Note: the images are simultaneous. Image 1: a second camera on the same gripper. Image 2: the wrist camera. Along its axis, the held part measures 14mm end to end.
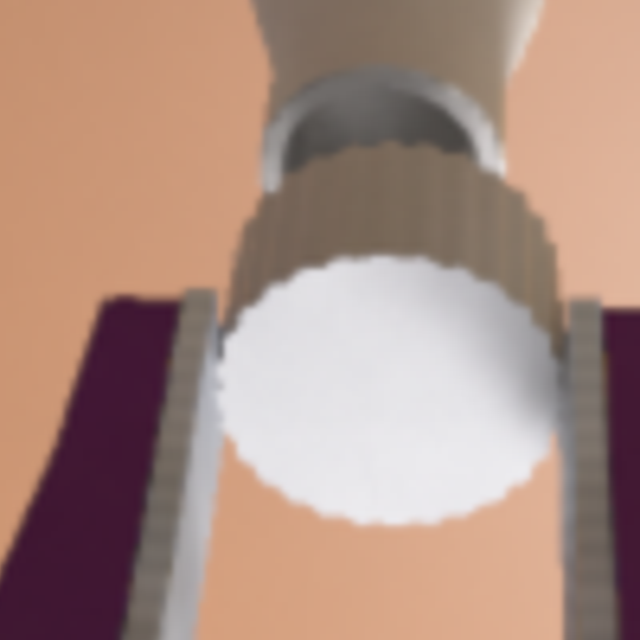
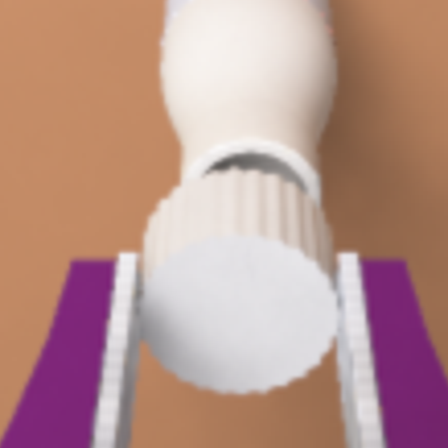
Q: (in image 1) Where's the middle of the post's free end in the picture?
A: x=381, y=175
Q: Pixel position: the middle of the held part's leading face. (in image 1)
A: x=396, y=280
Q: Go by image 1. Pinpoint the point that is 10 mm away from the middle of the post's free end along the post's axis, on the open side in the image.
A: x=375, y=245
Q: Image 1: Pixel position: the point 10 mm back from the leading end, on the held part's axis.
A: x=391, y=360
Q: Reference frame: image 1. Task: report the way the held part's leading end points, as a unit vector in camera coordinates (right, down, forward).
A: [0.04, -0.66, 0.75]
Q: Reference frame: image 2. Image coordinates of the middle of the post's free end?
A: x=250, y=202
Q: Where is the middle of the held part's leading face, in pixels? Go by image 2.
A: x=238, y=248
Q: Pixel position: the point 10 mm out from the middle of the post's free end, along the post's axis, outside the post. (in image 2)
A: x=251, y=242
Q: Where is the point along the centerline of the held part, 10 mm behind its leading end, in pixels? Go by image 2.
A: x=238, y=295
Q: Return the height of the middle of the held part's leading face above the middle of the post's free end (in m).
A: 0.0130 m
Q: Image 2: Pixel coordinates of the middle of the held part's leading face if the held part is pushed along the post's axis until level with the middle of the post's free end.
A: x=238, y=195
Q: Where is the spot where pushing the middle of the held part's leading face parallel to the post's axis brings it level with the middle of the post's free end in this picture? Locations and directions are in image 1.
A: x=402, y=187
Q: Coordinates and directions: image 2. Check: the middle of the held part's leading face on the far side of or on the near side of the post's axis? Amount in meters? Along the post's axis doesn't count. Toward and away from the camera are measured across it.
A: Near side, 0.0012 m
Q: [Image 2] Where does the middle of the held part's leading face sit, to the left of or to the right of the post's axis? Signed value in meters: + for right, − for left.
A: -0.0018
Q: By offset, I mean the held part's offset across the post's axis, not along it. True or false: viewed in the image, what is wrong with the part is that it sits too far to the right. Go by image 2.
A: False
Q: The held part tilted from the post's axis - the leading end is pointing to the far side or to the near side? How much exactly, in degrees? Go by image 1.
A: Far side, 0.3°
